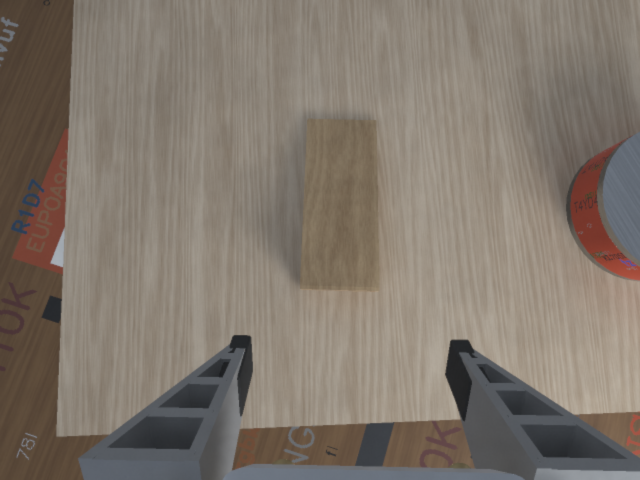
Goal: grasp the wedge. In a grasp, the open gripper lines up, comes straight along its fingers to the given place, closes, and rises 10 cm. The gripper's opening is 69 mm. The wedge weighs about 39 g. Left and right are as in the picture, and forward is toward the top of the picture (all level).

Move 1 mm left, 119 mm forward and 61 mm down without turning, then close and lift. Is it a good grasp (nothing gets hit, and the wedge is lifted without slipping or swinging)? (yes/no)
no

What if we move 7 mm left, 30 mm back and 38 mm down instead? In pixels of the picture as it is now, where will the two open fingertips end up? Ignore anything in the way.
(248, 412) and (407, 416)

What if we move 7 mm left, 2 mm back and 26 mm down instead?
(246, 350) and (413, 353)
